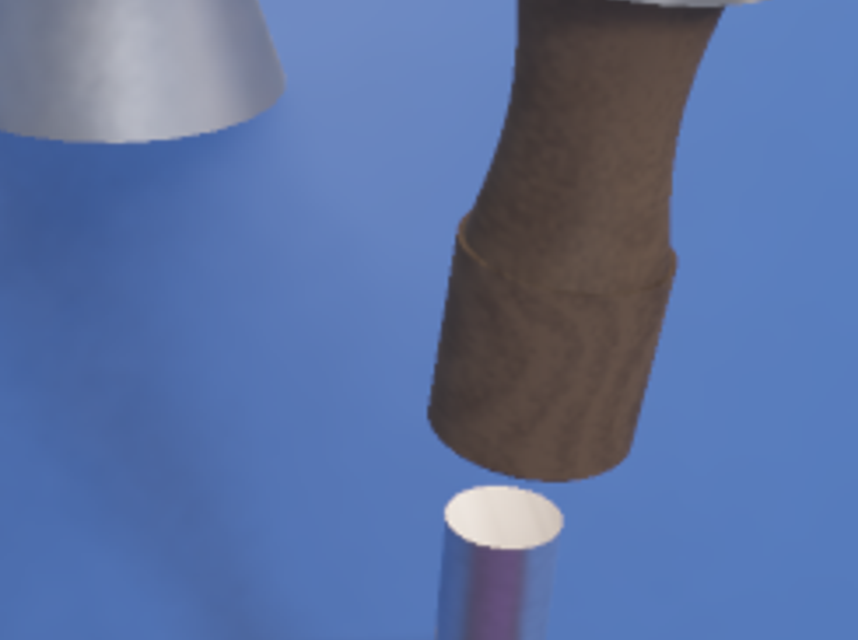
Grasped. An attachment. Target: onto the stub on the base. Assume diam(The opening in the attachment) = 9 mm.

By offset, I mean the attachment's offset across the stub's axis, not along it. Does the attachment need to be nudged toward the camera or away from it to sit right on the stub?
Away from it
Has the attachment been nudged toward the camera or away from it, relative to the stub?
Toward it
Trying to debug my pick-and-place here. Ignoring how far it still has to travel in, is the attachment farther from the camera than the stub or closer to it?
Closer
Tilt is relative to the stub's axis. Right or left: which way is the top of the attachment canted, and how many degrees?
Right, 4 degrees
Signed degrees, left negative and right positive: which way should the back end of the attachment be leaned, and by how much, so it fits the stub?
-4°
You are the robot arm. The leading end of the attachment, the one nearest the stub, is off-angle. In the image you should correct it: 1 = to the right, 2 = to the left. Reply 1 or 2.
1
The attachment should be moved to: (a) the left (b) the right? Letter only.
a
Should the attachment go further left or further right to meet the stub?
left
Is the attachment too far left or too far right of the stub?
right
